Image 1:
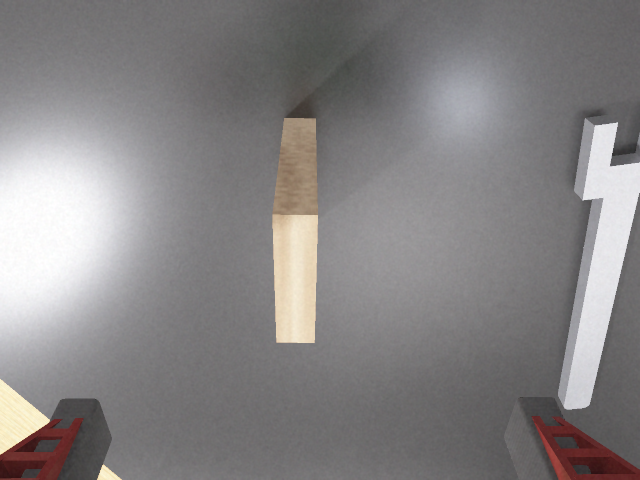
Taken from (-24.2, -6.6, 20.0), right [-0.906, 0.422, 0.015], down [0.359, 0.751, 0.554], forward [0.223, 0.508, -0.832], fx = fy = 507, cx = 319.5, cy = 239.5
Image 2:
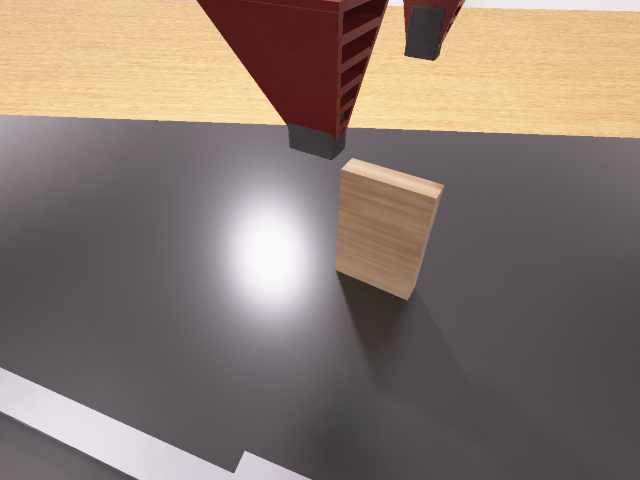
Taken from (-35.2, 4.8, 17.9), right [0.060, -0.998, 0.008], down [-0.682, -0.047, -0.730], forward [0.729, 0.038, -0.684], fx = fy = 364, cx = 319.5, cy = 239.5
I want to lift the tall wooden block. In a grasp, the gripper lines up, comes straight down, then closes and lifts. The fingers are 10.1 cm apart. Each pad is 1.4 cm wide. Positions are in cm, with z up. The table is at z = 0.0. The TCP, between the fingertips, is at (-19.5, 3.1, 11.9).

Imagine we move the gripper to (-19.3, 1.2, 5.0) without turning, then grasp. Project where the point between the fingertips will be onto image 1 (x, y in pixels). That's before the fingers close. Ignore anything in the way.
(279, 219)

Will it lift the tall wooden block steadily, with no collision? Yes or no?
Yes
